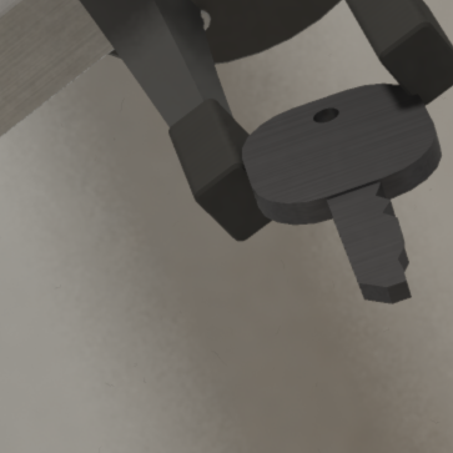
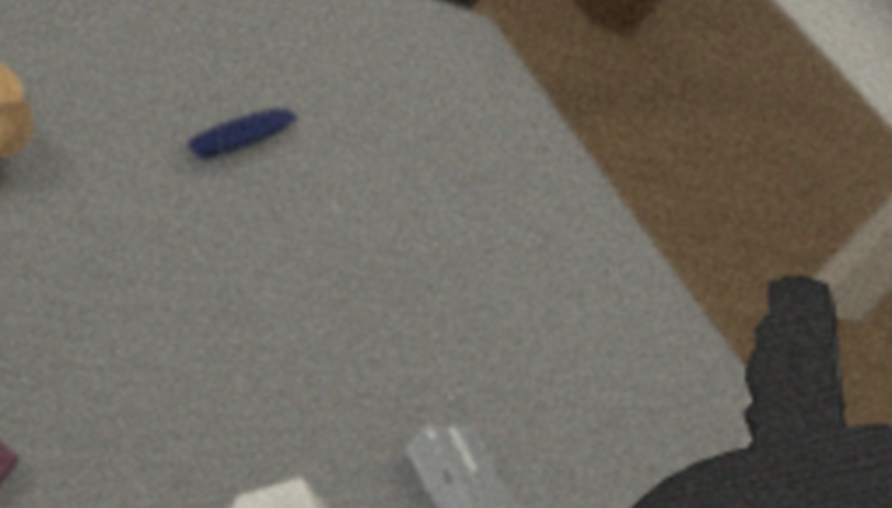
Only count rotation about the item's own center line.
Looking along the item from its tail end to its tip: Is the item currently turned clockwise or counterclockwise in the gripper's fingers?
counterclockwise

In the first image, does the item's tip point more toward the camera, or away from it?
toward

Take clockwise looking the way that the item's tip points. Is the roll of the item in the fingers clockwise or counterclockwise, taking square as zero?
counterclockwise

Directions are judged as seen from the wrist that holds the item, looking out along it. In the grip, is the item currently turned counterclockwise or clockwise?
counterclockwise
